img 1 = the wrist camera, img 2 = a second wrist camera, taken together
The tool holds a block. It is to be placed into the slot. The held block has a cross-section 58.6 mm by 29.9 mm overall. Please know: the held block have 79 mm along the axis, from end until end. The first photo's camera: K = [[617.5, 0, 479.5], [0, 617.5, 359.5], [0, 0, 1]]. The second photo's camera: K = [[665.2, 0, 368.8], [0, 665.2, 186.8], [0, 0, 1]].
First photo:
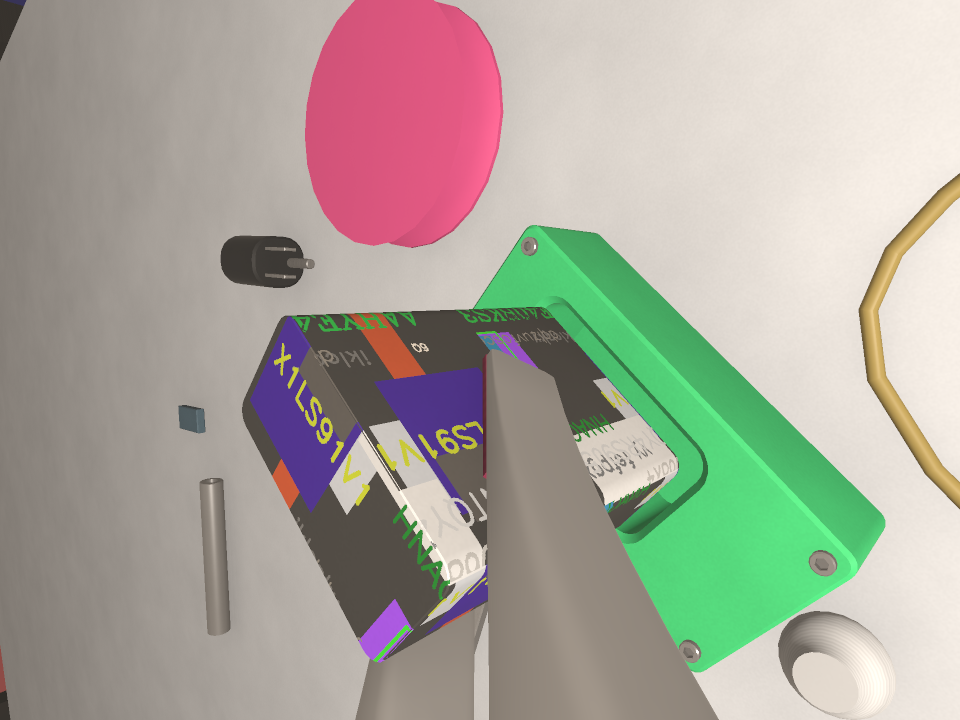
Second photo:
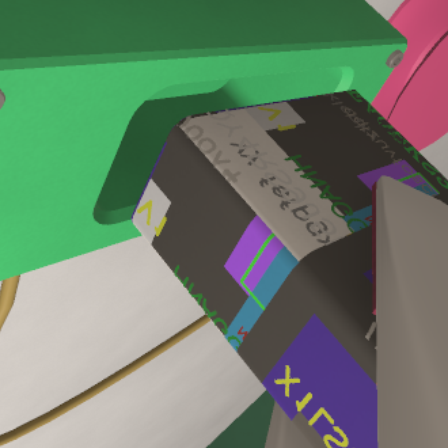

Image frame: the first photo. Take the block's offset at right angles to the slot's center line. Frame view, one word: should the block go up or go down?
down

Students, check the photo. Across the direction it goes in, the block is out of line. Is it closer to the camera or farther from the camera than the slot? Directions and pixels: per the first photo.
Farther

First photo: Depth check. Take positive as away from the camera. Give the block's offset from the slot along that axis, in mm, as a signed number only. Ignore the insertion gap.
+0.9
